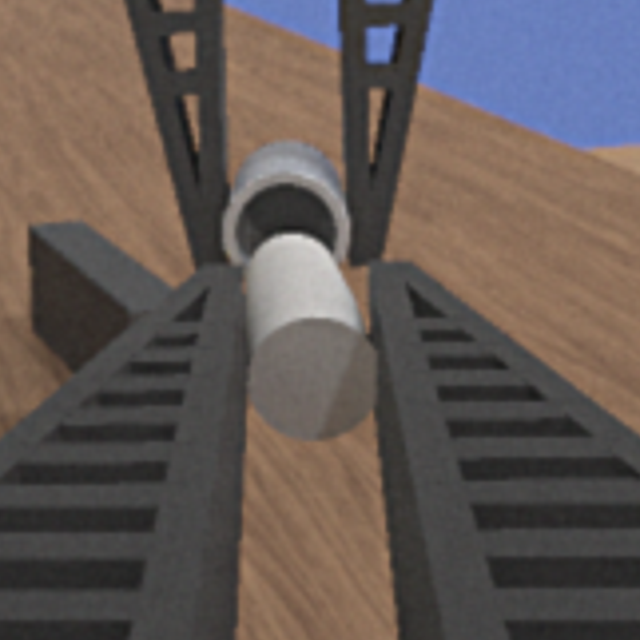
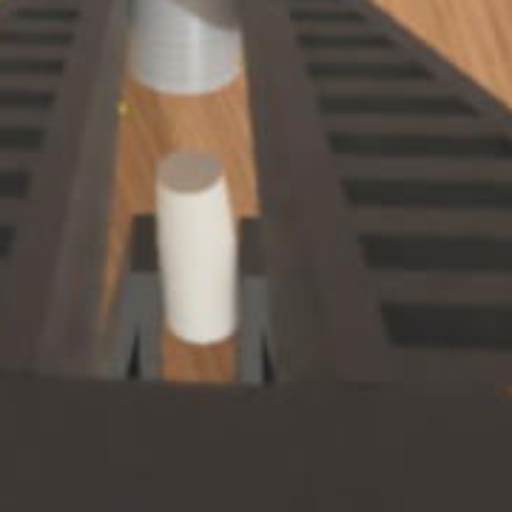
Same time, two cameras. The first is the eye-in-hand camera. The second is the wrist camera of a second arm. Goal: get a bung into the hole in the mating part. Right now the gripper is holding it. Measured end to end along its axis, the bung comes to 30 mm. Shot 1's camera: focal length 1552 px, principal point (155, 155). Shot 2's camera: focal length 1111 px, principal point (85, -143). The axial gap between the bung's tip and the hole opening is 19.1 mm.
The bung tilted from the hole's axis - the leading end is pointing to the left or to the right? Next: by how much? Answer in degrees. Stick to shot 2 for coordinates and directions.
4° left
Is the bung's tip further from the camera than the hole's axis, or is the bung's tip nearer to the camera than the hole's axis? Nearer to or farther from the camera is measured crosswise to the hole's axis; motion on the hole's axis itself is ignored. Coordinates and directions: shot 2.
Further
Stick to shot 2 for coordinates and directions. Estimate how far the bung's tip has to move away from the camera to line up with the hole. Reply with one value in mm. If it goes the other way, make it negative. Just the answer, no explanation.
-1.6
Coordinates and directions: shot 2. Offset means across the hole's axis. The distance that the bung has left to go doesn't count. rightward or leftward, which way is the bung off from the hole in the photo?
rightward
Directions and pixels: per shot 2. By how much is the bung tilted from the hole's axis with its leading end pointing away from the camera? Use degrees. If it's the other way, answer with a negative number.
-8
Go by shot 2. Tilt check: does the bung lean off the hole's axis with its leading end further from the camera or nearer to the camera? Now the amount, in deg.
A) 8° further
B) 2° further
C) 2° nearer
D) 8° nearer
D
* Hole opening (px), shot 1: (286, 233)
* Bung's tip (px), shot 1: (291, 276)
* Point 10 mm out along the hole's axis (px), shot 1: (285, 248)
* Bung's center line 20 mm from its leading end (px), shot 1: (305, 340)
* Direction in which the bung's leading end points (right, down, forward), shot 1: [0.01, -0.26, 0.96]
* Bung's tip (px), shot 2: (189, 171)
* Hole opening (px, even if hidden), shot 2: (184, 67)
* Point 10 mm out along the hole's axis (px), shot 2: (184, 125)
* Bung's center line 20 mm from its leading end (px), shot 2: (198, 265)
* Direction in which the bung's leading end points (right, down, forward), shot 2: [-0.12, -0.89, -0.43]
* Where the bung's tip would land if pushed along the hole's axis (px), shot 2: (188, 61)
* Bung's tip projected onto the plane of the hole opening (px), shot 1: (291, 245)
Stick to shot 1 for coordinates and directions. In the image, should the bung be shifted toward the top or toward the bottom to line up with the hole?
Toward the top
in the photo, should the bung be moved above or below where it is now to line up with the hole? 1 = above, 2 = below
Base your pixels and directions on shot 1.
1
